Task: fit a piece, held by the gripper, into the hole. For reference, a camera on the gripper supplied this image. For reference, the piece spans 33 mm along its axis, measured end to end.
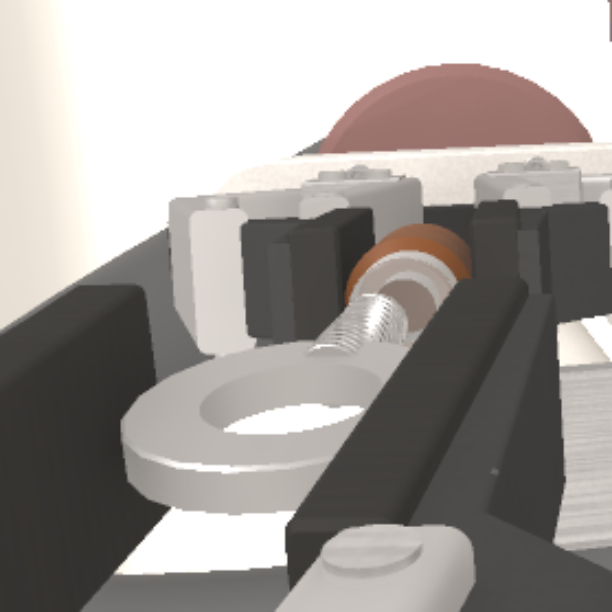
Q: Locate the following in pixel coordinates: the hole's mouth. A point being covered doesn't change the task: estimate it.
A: (403, 311)

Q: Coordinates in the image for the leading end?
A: (377, 322)

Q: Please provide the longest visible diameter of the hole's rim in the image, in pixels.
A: 66 px

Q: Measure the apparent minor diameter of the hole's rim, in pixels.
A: 64 px

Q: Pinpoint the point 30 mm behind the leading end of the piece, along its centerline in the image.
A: (249, 471)

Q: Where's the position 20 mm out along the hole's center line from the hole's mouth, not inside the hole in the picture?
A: (388, 336)

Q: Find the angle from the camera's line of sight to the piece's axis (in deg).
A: 27°

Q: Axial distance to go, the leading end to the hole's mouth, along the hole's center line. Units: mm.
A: Can't tell exactly from nearly end-on: roughly 19 to 37 mm. A side view would help.

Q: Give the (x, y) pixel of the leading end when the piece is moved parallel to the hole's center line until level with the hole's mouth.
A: (399, 289)

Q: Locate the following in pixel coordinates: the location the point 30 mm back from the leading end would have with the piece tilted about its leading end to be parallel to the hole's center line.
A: (340, 376)

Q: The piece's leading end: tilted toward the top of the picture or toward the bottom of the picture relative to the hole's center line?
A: Up

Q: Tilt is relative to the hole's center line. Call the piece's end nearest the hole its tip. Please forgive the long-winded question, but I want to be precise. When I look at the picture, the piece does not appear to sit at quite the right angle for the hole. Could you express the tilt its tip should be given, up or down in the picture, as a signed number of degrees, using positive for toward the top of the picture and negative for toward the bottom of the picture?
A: -13°

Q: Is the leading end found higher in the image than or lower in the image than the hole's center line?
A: Higher

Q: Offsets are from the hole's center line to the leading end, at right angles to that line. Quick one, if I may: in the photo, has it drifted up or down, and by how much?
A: Up, 2.4 mm

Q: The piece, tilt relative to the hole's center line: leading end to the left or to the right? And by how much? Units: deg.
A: Right, 13°
